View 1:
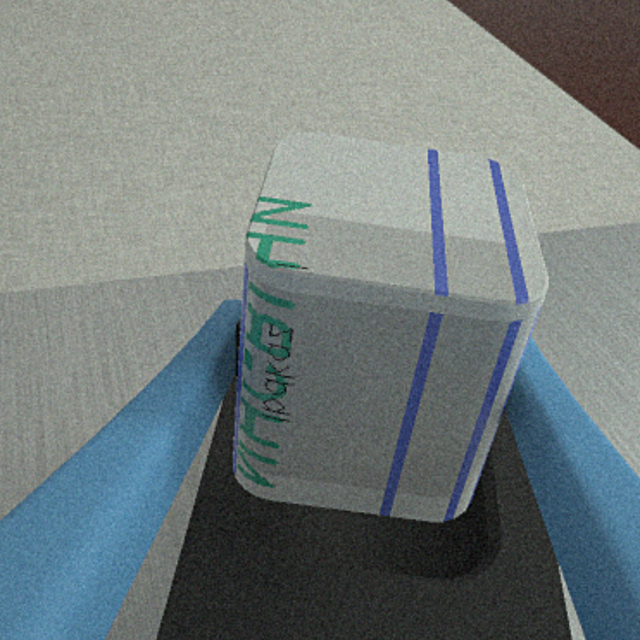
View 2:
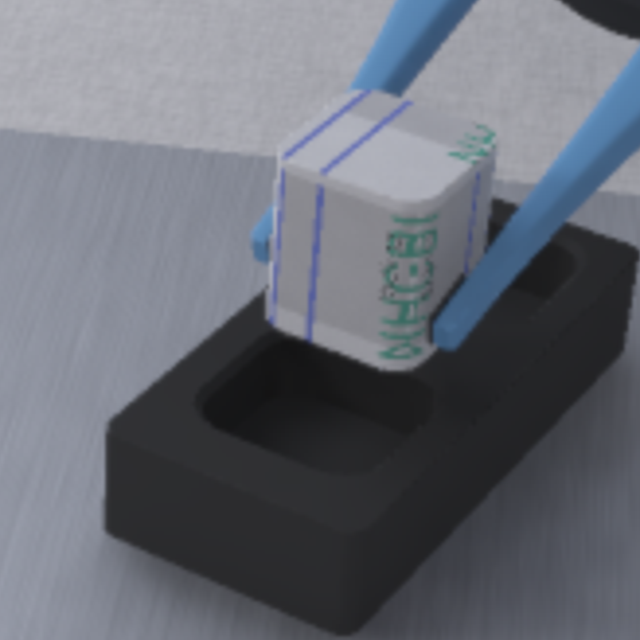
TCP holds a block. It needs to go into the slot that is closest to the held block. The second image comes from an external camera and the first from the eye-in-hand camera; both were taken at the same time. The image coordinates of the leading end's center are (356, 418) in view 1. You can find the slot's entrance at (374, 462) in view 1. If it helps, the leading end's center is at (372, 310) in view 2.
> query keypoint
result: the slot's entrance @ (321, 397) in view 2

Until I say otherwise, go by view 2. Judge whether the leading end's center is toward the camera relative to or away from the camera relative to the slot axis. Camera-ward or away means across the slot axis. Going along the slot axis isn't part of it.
away

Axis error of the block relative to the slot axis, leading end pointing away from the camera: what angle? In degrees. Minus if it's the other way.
0

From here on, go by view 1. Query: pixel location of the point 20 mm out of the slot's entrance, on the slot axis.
(391, 390)

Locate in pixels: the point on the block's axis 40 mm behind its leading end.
(396, 220)

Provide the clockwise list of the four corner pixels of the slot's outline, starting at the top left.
(279, 370), (476, 397), (496, 579), (243, 546)

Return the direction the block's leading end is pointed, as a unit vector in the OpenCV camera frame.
[-0.13, 0.80, 0.58]

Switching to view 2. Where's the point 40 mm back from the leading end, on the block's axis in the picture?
(387, 153)

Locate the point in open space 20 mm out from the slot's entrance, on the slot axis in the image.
(327, 324)

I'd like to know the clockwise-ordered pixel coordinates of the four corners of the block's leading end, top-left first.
(254, 320), (341, 246), (488, 300), (405, 379)

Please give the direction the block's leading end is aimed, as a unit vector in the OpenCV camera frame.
[-0.01, 0.80, 0.60]

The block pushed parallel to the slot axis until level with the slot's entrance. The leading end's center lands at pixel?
(364, 388)

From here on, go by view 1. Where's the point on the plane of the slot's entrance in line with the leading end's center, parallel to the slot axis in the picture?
(341, 496)
